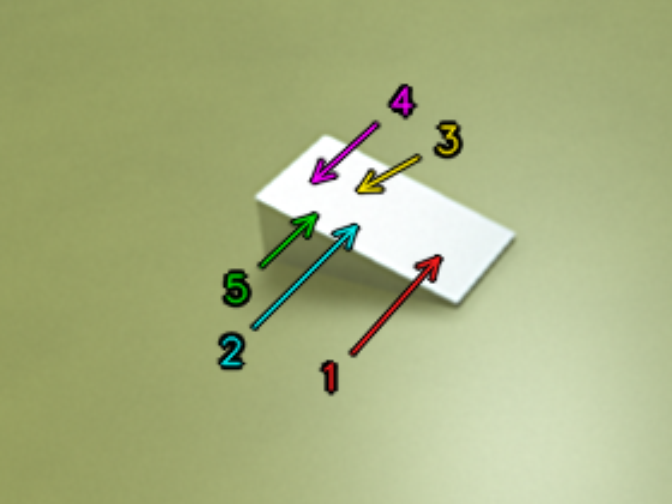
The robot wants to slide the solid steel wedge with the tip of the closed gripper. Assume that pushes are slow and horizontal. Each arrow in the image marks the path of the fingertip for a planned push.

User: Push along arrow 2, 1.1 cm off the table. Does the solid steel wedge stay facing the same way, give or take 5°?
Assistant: Yes.
